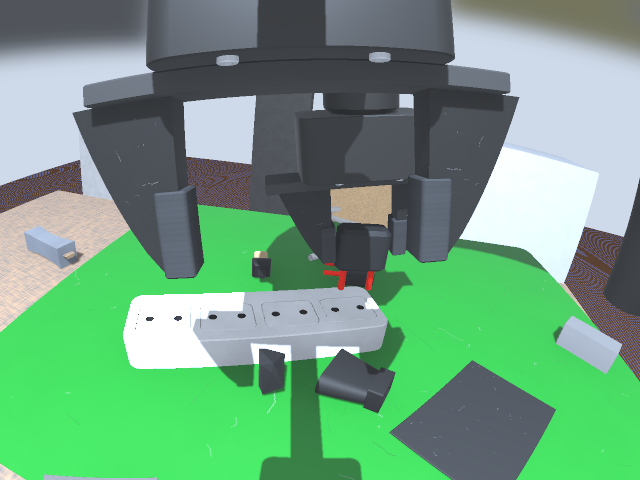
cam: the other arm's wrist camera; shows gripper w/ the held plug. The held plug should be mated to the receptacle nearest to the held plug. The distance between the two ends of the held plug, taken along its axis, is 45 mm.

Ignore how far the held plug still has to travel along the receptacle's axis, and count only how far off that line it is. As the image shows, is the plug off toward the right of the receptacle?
Yes
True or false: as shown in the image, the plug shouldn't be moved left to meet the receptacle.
False
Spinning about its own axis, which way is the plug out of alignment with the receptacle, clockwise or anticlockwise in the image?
It's out clockwise.
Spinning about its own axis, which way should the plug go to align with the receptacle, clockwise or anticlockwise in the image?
It should go anticlockwise.
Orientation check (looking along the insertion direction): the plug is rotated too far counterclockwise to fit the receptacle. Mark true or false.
False
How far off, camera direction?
2.5 mm too close to the camera.
